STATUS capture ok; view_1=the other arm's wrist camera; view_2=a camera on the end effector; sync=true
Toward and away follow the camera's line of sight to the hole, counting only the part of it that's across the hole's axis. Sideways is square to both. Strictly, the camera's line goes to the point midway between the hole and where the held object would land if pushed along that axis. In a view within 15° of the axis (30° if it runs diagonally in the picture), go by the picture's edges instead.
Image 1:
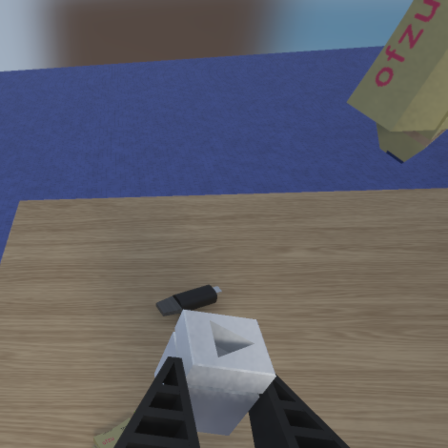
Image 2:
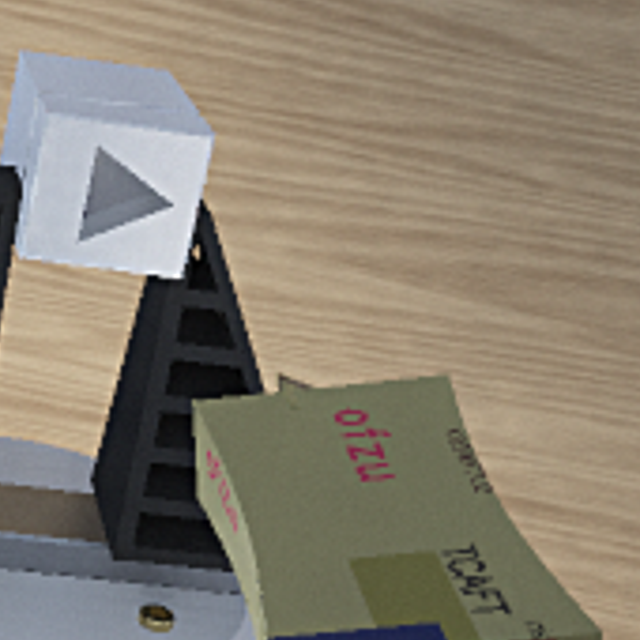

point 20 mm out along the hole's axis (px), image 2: (144, 255)
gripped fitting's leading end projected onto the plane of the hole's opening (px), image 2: (191, 212)
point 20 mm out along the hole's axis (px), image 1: (260, 285)
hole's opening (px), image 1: (227, 339)

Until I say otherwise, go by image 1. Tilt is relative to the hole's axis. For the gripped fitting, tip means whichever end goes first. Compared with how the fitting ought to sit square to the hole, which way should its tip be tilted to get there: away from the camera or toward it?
Toward it
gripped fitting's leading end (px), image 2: (304, 399)
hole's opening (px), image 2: (116, 198)

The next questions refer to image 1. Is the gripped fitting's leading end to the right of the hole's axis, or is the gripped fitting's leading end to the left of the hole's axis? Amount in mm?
8.2 mm right

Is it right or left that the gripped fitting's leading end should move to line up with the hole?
left
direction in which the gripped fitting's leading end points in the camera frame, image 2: [0.03, -0.46, 0.89]
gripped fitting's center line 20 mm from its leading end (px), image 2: (351, 511)
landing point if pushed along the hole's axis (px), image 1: (263, 346)

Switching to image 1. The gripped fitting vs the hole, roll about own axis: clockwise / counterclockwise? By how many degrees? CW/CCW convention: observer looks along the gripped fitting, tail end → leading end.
16.2 degrees counterclockwise

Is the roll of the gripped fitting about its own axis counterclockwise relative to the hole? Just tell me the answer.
yes
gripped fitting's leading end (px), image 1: (397, 155)

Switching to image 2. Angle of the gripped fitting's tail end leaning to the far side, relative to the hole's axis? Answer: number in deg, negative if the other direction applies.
0.6
